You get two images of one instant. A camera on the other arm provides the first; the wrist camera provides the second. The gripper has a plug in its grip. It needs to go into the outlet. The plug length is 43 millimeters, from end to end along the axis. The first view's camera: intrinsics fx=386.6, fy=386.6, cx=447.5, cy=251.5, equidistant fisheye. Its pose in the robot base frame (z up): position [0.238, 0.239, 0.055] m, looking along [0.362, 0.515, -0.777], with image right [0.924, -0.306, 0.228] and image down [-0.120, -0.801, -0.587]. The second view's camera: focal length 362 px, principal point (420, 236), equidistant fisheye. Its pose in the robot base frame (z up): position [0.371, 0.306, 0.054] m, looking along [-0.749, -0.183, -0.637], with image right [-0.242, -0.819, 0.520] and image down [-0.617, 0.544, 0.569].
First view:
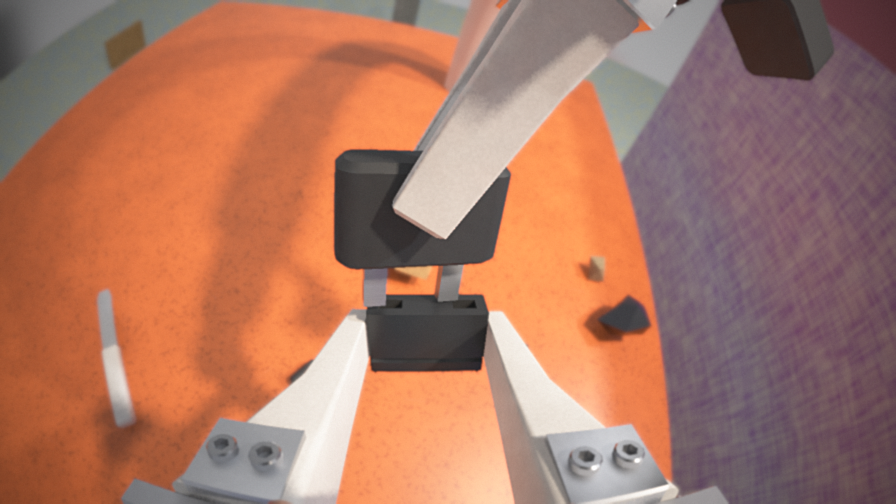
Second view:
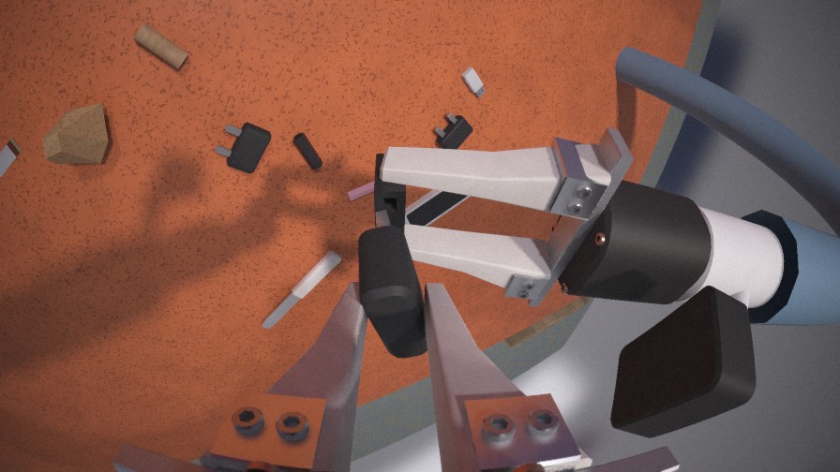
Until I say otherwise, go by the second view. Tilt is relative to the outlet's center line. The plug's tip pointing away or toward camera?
away
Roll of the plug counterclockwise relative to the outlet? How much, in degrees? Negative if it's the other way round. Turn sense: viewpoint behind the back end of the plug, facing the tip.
+13
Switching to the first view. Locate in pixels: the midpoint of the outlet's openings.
(427, 304)
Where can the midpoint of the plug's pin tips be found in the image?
(410, 300)
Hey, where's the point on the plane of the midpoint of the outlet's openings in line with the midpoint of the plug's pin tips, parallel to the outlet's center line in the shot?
(410, 303)
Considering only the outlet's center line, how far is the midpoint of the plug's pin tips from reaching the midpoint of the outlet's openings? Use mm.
1.1 mm
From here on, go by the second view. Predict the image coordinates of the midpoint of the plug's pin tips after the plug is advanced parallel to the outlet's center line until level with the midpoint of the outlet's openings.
(389, 233)
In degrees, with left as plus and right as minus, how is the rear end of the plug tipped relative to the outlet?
-4°
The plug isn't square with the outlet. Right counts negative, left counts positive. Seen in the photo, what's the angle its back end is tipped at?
-4°
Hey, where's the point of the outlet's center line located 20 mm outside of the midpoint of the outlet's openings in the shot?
(390, 267)
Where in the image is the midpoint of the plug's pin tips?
(389, 235)
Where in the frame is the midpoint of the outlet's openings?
(389, 225)
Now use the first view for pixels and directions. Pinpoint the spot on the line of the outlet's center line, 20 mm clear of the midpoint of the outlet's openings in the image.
(429, 242)
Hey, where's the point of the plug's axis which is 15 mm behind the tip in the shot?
(414, 257)
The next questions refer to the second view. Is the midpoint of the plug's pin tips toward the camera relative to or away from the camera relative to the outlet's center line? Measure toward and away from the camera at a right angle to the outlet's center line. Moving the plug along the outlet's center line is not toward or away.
away
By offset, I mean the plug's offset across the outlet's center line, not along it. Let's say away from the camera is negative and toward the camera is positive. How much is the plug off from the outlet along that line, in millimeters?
-5.1 mm
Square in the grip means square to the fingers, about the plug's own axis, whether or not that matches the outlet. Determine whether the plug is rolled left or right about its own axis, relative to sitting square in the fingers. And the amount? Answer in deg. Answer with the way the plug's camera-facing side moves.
left, 14°
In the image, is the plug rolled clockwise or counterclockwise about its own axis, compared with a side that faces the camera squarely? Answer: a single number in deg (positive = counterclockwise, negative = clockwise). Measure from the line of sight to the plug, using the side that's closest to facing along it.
+10
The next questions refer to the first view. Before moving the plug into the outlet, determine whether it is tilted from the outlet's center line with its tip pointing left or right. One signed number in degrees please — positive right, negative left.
-5
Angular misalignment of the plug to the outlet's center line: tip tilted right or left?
left
